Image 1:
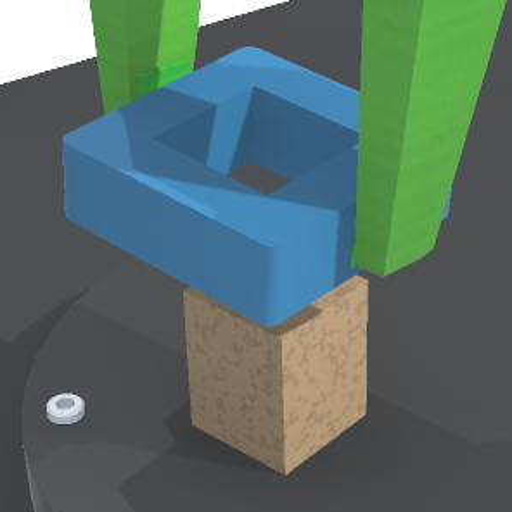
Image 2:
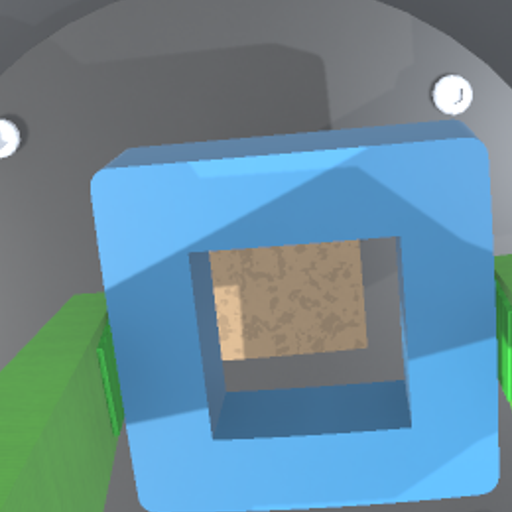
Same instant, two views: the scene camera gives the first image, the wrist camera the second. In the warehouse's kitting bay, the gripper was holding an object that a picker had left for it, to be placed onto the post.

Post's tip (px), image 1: (275, 285)
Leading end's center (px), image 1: (257, 215)
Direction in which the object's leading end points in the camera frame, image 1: [-0.01, 0.78, 0.63]
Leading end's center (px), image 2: (307, 303)
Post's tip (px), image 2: (287, 285)
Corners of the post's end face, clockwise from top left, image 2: (205, 218), (356, 204), (367, 347), (221, 360)
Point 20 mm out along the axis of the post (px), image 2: (287, 330)
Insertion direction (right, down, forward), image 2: [0.03, -0.10, 0.99]
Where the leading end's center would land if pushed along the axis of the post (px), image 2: (305, 277)
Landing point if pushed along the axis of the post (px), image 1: (259, 282)
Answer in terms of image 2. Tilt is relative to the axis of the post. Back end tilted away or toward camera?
away
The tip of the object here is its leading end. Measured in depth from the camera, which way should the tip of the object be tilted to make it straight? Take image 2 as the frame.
Away from the camera
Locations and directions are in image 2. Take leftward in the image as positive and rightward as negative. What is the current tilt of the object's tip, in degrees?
-3.1°
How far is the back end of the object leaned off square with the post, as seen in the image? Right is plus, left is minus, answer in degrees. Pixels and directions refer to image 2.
-3.1°
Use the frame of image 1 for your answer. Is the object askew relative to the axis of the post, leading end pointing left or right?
Left
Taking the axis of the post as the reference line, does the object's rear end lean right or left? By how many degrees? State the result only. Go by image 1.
Right, 3.9 deg
